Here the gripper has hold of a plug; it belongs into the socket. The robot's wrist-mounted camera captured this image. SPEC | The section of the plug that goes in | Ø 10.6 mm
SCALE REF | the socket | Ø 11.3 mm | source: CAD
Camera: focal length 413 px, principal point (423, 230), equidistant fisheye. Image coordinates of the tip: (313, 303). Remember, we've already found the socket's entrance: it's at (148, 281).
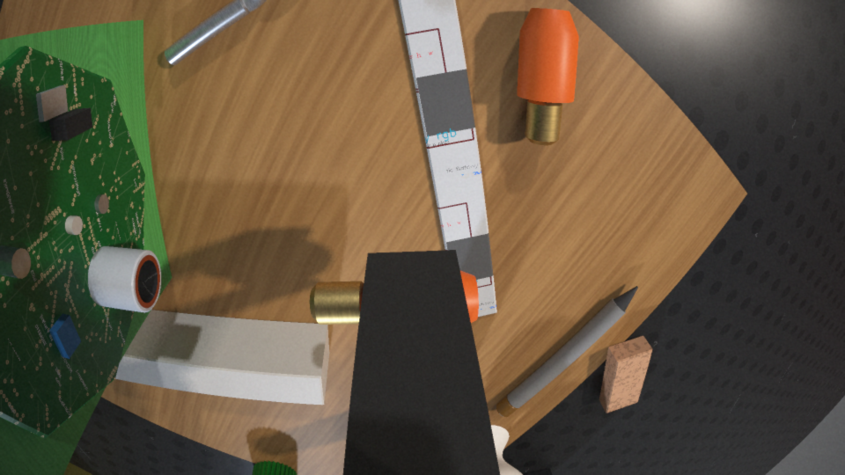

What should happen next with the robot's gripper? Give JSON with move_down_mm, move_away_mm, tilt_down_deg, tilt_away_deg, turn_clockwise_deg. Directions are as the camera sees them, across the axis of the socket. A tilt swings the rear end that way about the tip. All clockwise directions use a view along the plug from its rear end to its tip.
{"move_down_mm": -1.7, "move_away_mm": -2.9, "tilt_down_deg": 4, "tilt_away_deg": 7, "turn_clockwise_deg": 0}
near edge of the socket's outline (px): (137, 280)
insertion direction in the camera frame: [-0.99, -0.06, -0.14]
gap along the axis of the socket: 45.3 mm
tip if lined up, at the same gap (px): (312, 296)
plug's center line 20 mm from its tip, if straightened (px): (392, 307)
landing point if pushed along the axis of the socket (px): (152, 288)
